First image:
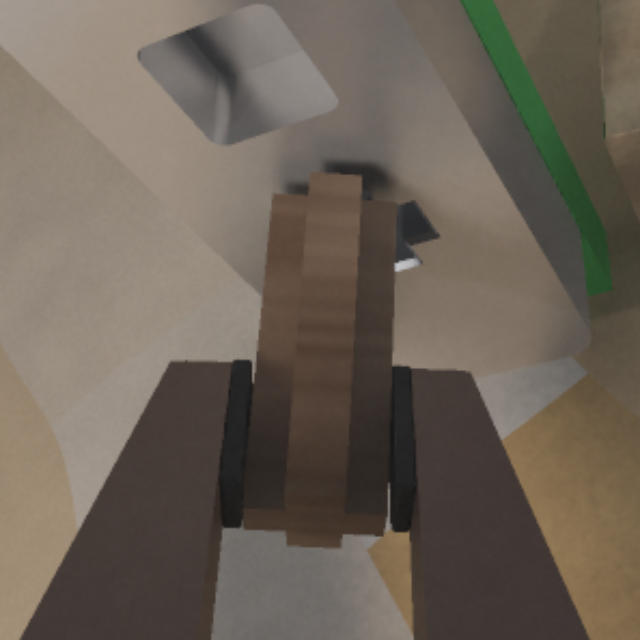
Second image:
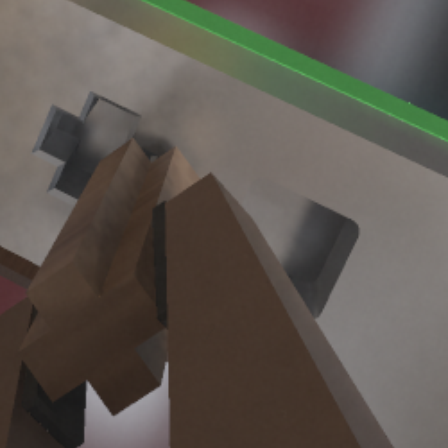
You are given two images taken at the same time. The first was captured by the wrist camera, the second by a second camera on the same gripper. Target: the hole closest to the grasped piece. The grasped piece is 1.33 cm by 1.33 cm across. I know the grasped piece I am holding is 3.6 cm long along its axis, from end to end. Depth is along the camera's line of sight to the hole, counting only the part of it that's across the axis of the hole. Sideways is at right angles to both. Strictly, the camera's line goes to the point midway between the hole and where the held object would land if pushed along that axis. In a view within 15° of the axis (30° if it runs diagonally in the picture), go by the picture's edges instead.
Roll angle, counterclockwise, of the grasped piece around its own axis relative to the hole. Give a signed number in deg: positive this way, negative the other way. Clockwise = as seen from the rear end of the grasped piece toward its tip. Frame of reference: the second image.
-29
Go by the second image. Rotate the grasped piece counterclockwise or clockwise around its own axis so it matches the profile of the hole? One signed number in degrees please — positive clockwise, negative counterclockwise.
-29
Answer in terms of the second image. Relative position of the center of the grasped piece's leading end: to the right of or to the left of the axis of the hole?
right
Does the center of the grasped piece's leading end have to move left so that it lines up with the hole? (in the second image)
yes
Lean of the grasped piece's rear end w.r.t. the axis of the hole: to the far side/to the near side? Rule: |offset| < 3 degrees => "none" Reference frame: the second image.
none
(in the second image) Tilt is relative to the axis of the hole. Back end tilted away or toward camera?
toward
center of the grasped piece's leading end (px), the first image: [334, 213]
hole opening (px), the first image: [367, 236]
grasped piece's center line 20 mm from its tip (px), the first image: [324, 373]
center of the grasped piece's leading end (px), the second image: [147, 191]
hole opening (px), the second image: [93, 154]
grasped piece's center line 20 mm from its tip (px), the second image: [121, 260]
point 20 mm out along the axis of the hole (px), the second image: [55, 217]
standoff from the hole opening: 3 mm
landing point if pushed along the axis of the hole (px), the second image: [150, 183]
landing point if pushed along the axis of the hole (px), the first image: [335, 194]
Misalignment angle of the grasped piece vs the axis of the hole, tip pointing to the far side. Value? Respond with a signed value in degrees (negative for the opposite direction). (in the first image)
-1
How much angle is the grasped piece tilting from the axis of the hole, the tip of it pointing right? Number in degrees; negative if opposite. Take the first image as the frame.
2
